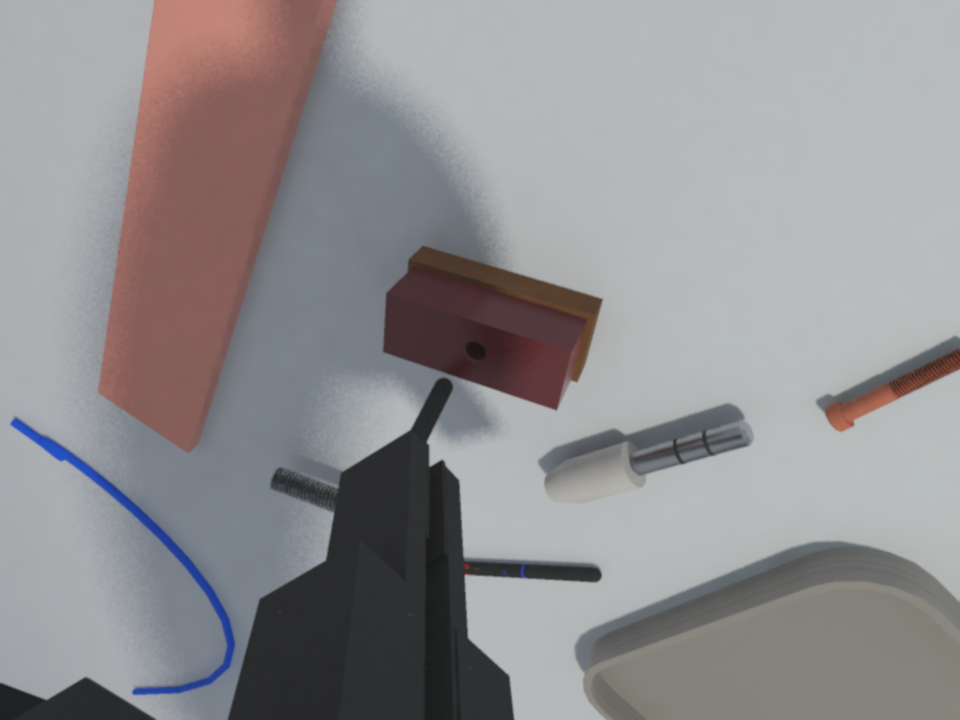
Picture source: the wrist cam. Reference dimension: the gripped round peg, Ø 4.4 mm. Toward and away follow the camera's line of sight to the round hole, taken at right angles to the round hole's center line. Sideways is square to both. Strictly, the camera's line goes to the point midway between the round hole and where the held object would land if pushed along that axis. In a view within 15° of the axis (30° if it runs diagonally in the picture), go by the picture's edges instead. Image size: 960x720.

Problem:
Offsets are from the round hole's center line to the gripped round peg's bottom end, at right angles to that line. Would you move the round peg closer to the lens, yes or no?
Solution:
Yes
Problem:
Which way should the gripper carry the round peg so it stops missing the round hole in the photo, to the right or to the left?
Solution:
It should carry it to the right.
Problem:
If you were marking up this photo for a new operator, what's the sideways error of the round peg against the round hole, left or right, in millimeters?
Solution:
Left, 1 mm
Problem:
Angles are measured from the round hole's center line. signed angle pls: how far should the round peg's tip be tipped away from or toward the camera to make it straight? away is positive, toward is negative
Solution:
+10°
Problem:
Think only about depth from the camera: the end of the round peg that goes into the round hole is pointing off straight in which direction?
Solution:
Toward the camera
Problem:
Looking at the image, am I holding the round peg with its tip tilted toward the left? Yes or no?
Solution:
Yes
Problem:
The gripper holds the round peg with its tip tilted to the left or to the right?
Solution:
The tip is tilted to the left.
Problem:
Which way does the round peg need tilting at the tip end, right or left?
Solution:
Right
